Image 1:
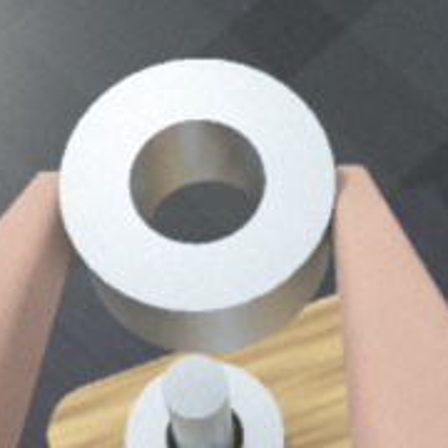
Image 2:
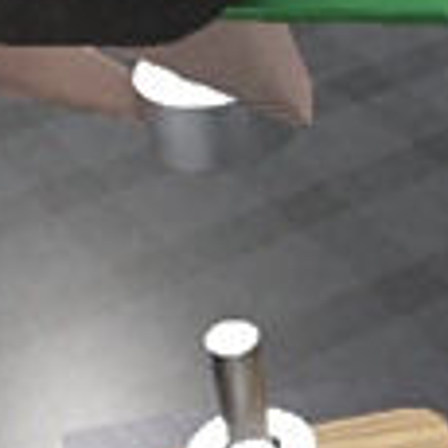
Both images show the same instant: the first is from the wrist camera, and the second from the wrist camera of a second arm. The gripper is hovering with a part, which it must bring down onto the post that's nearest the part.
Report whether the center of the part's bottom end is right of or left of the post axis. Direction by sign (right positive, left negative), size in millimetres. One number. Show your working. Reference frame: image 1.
Bottom at x=207, y=236, post at x=195, y=386
Gap along the axis ≈ 49.2 mm
Pushed straight on, it lands at x=220, y=360
Its miss has a component of 29.0 px right
Scale that way ≈ 6.45 px/mm
Offset = 29.0 / 6.45 = 4.5 mm
Answer: 4.5
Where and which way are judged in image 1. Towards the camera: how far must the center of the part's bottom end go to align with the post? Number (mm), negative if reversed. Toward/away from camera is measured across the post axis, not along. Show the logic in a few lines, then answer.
Image 1: bottom at x=207, y=236, post at x=195, y=386
Image 2: bottom at x=224, y=133, post at x=232, y=337
Let g be the gap along the axis, d the offset away from image 1's camera, and s the offset to the right in image 1
s ≈ 4.5 mm
In image 1 it looks 16.8 mm out along the axis: 0.28 g + 0.96 d - 0.04 s = 16.8
In image 2 it looks 40.1 mm out along the axis: 0.78 g + 0.61 d - 0.14 s = 40.1
Solving: g = 49.7 mm, d = 3.2 mm
Answer: 3.2
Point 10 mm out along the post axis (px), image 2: x=225, y=301
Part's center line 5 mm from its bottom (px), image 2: x=220, y=112
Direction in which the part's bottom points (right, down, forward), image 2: [0.02, 0.80, 0.60]
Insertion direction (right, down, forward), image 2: [0.00, 0.80, 0.60]
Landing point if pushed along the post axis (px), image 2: x=254, y=326
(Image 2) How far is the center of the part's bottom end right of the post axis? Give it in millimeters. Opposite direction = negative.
5.1
